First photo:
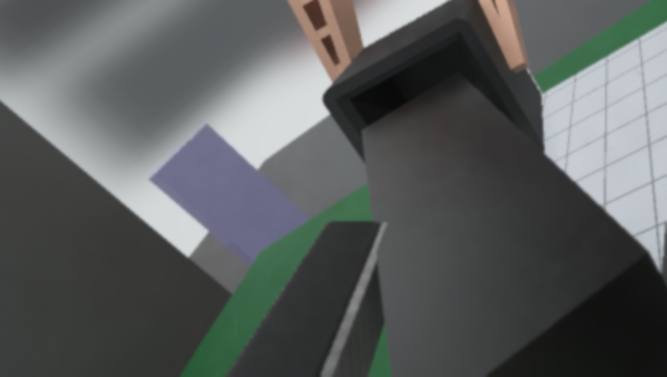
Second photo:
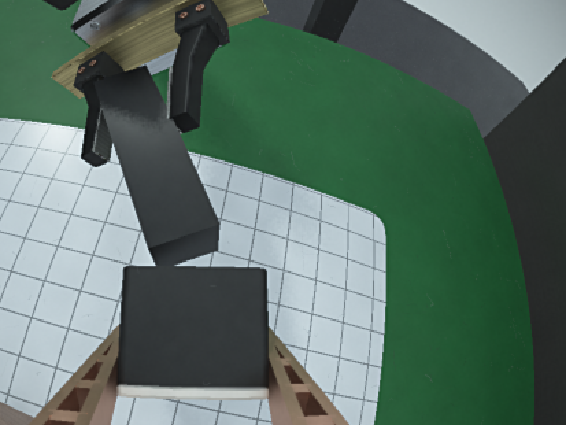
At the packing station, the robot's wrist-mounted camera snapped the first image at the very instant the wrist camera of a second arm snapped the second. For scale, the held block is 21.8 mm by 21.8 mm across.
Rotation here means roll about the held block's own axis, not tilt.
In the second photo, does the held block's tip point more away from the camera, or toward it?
toward
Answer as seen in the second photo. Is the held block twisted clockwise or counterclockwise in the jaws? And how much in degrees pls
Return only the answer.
clockwise, 29°
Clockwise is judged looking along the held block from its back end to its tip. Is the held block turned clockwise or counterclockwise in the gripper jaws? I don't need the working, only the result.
counterclockwise
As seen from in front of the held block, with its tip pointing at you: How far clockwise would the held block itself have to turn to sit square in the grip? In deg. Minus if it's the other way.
-29
